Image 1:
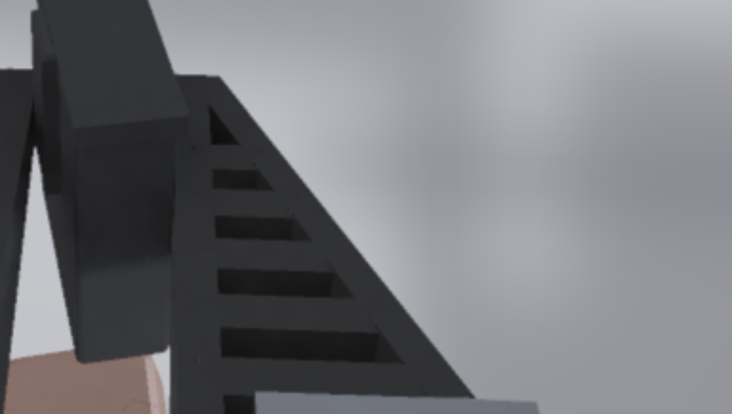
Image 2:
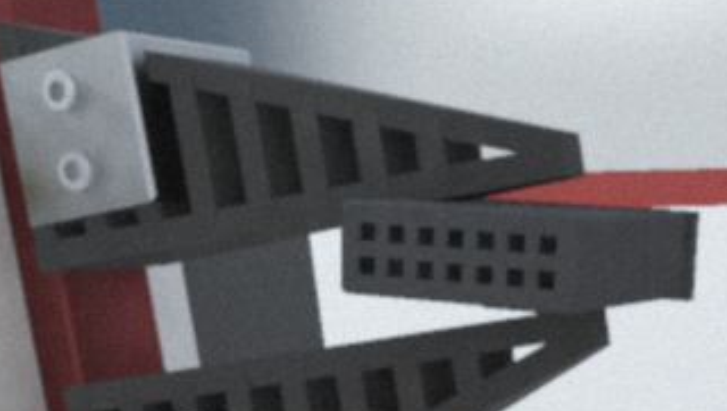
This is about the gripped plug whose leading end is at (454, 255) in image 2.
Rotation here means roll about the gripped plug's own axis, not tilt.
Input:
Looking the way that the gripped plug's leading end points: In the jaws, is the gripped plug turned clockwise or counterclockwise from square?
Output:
counterclockwise
